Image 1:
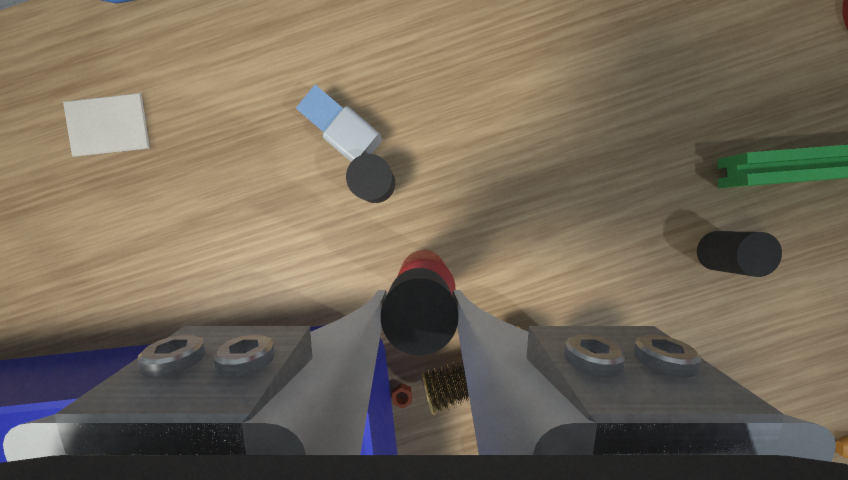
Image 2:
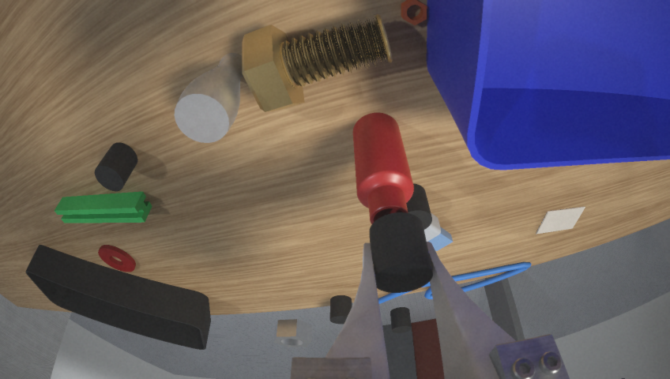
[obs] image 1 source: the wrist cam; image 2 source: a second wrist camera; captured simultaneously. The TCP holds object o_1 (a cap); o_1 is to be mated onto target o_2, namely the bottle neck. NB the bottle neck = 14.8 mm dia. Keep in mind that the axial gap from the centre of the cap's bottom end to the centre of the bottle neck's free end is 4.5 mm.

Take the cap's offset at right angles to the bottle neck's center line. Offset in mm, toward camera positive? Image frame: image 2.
-1.2 mm

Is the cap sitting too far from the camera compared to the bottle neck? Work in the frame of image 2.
Yes

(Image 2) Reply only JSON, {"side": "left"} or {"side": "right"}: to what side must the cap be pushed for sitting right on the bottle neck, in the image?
{"side": "left"}

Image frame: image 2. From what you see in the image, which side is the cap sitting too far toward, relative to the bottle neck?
The right
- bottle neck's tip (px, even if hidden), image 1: (425, 297)
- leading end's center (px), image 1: (419, 298)
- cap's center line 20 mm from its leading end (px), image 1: (419, 316)
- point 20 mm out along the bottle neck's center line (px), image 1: (427, 314)
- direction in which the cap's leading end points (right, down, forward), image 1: [0.00, -0.05, 1.00]
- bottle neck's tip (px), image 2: (389, 218)
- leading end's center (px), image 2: (396, 229)
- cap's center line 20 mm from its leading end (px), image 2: (402, 276)
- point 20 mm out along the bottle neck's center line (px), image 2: (395, 264)
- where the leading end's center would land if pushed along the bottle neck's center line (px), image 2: (394, 220)
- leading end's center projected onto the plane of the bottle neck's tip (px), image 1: (419, 295)
